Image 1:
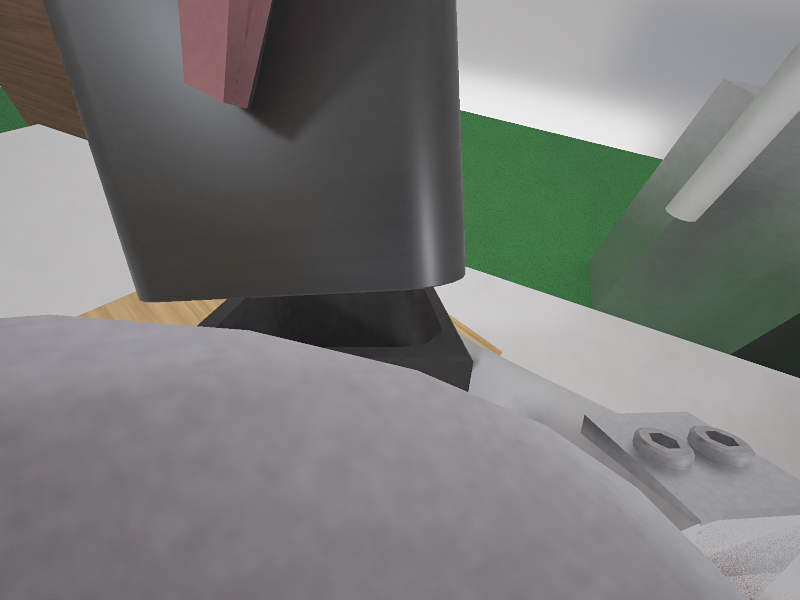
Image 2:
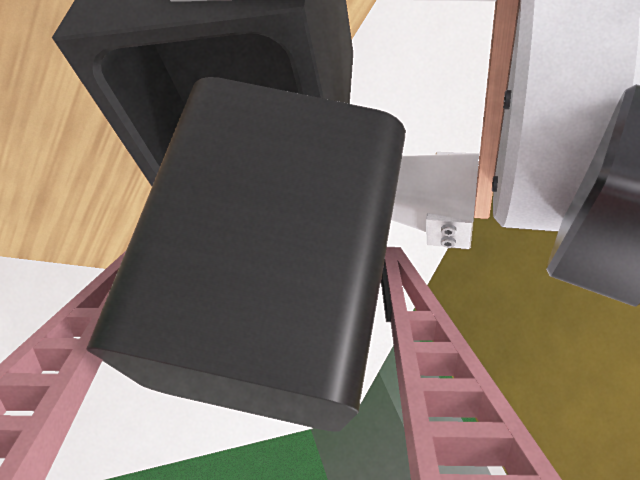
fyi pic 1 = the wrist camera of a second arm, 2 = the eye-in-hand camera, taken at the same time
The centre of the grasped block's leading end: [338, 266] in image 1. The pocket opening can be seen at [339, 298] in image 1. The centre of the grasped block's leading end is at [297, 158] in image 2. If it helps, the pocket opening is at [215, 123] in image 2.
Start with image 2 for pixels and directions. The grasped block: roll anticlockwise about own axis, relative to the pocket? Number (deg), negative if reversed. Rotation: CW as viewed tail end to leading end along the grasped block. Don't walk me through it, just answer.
-14

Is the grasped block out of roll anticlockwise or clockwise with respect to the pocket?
clockwise

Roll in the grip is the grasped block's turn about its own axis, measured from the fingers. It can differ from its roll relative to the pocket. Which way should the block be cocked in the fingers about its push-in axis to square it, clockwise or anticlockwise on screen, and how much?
anticlockwise, 4°

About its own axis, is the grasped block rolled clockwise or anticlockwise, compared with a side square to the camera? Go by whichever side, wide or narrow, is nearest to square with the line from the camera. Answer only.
anticlockwise

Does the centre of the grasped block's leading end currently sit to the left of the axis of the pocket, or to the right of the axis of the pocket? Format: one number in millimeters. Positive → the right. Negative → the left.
+28

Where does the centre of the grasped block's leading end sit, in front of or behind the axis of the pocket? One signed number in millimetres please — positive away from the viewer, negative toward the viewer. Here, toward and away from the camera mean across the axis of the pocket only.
-17

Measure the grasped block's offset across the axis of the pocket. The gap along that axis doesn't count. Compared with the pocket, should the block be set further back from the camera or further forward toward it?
Further back

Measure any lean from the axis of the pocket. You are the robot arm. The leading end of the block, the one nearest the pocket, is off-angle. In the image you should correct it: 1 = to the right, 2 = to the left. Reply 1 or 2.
2

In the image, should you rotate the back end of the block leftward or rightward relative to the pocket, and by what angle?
Rightward, 5°

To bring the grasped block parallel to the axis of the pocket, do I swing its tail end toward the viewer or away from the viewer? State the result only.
toward
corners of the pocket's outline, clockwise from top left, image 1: [276, 271], [413, 273], [441, 342], [207, 343]
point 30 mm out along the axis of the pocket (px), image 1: [337, 213]
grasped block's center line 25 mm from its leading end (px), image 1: [322, 152]
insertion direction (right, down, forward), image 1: [-0.05, 0.92, 0.39]
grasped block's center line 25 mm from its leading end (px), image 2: [277, 230]
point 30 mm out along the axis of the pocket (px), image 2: [196, 191]
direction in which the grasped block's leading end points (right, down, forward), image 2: [0.21, -0.88, 0.42]
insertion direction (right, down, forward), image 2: [0.09, -0.82, 0.56]
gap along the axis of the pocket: 22 mm
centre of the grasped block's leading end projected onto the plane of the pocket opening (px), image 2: [304, 108]
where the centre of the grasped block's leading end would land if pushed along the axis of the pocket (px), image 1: [341, 345]

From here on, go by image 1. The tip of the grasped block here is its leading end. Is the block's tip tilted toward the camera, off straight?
Yes.

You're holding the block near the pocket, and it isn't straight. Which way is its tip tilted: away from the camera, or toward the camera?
toward

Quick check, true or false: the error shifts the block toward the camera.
True

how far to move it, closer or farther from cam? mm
farther, 32 mm
